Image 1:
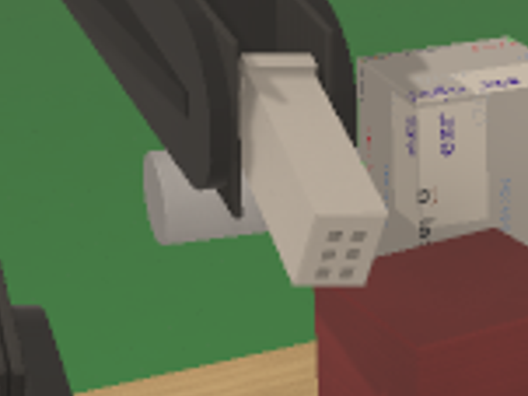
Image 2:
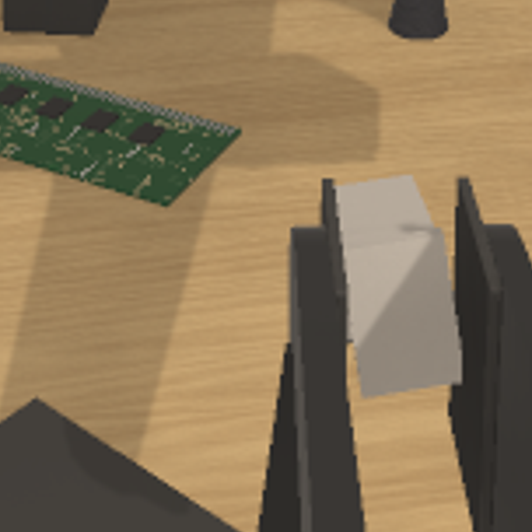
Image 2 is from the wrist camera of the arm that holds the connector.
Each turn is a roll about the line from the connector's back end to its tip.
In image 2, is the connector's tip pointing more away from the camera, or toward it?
Away
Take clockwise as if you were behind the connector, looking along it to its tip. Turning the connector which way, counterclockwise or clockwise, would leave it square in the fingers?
Clockwise
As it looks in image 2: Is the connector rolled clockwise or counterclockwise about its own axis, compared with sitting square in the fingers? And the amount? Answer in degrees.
Counterclockwise, 8°
